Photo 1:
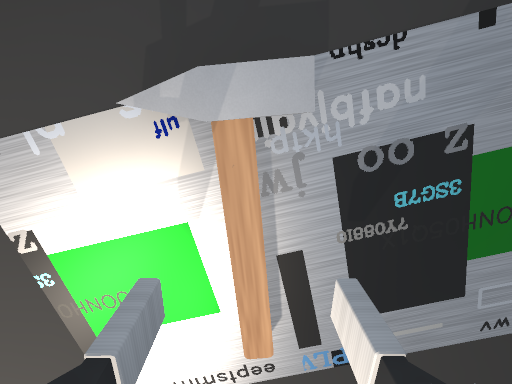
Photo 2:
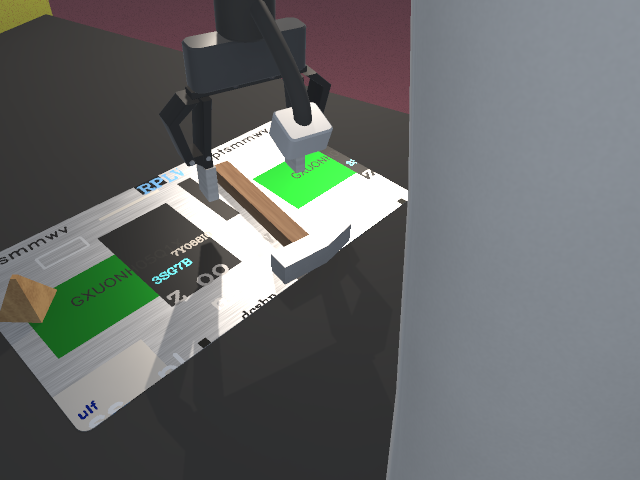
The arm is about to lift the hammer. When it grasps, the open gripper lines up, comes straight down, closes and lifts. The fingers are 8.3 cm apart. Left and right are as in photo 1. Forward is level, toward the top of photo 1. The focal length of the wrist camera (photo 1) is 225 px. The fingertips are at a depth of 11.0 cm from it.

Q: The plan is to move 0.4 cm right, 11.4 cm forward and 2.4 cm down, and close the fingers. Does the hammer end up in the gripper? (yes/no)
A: no

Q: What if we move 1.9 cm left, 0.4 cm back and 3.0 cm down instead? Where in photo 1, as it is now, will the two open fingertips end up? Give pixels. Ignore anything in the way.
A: (150, 267) and (284, 267)

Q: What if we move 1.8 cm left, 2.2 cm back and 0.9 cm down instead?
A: (141, 318) and (291, 318)
